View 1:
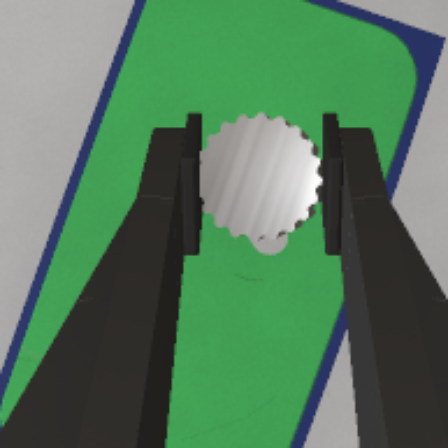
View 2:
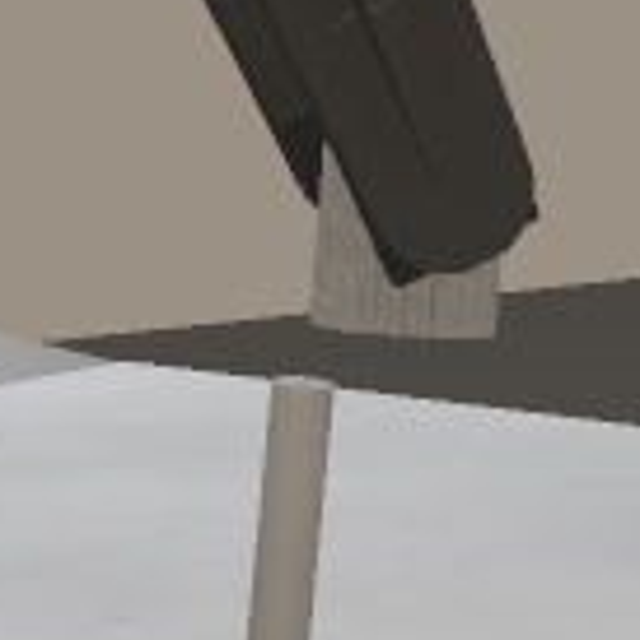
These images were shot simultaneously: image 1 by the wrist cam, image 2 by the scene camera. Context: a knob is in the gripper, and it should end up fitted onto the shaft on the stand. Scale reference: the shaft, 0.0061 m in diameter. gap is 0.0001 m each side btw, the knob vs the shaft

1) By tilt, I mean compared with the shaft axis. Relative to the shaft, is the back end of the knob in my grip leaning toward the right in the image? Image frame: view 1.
No
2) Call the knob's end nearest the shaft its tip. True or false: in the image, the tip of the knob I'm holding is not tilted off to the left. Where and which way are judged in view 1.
True
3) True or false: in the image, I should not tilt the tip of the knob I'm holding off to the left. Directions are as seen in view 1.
False
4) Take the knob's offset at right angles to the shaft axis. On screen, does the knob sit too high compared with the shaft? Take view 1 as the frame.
Yes
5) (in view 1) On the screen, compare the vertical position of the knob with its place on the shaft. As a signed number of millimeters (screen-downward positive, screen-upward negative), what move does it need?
+9.5 mm
